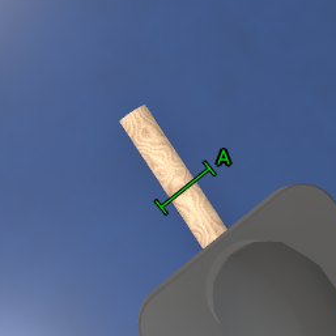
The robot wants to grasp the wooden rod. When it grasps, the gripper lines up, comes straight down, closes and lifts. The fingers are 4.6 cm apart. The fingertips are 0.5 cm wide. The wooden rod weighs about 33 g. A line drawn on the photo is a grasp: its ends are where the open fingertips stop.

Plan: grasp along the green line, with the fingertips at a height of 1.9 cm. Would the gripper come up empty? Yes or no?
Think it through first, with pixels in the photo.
Open fingertips: (161, 207) and (209, 168)
Way in: clear.
The fingers overlap it by 0.4 cm from their tips.
They meet a corner or a slope.
That's too steep for friction to hold.
Answer: Yes
